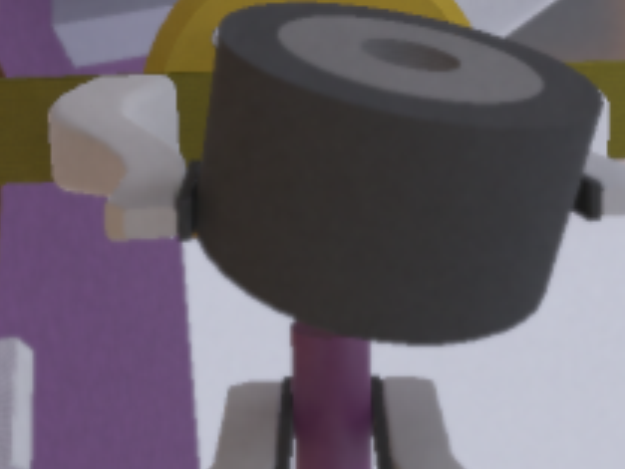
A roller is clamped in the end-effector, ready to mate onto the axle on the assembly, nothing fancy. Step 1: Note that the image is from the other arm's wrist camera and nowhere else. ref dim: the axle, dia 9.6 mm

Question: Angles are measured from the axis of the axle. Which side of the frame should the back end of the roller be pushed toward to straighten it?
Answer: Left

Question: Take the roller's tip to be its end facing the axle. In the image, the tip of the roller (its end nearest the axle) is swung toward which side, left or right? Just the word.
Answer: left

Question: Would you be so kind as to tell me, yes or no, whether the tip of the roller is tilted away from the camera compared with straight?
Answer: Yes

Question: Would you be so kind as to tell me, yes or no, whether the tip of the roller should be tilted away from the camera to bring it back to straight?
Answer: No

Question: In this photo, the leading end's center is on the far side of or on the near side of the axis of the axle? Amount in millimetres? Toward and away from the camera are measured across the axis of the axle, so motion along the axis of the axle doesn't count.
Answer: 8 mm to the near side

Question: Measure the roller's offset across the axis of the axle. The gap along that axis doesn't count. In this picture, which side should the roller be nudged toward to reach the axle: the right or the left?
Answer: It should be nudged toward the left.

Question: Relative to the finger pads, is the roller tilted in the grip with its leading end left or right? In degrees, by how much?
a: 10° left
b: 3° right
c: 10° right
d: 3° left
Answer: a

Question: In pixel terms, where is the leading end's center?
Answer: (369, 243)

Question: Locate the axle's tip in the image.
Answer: (329, 325)

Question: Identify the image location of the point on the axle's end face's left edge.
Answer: (290, 325)

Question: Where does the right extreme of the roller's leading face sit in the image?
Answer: (540, 270)

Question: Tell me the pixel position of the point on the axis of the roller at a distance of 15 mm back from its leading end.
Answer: (396, 116)

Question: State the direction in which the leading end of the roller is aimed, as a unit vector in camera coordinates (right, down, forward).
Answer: [-0.17, 0.92, 0.36]

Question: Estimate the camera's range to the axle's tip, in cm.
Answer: 10.5 cm

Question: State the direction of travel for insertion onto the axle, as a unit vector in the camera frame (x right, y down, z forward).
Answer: [0.03, 0.99, 0.10]

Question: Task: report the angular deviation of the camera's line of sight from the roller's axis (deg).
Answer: 63

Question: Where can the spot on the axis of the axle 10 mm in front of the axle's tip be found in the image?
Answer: (327, 243)

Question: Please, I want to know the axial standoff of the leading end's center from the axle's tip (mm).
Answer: 12

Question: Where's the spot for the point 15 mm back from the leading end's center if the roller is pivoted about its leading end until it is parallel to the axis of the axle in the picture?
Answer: (366, 106)

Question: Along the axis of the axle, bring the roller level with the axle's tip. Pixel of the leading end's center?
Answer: (371, 348)
